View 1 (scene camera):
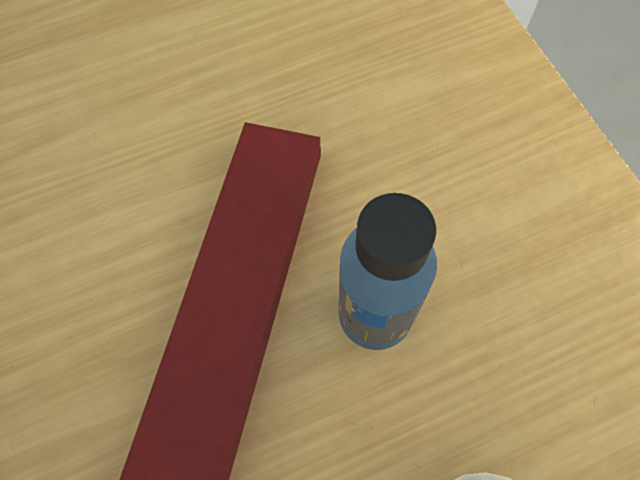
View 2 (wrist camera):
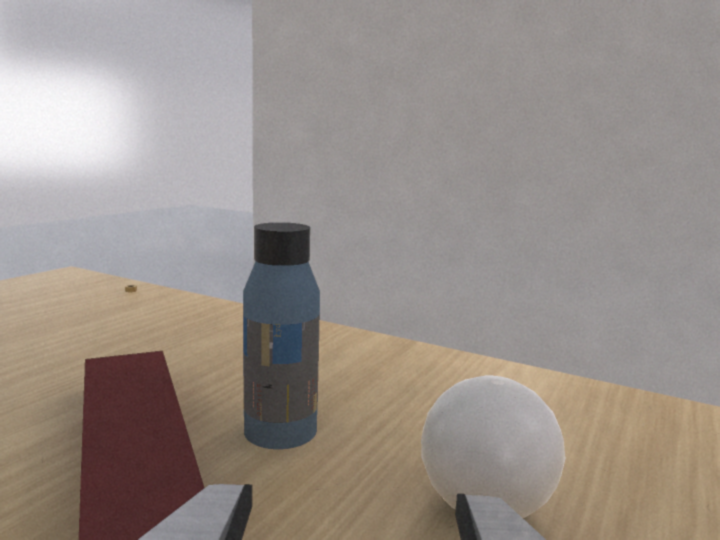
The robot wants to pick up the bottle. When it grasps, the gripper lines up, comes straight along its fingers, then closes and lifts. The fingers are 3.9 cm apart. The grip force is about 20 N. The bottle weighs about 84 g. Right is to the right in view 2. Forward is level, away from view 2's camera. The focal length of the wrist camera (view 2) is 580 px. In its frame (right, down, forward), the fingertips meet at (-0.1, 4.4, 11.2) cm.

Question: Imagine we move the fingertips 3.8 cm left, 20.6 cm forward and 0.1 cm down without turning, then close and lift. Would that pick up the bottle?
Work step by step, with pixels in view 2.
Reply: Open fingertips: (250, 260) and (322, 263)
Their height above the table: 9.1 cm
Way in: clear.
The fingers overlap it by 3.2 cm from their tips.
Width at the pads: 3.1 cm
Once gripped, the pads press on it about 20° from head-on.
Weight: about 84 g
Center of mass: (281, 343)
The pads can hold that.
Answer: Yes.
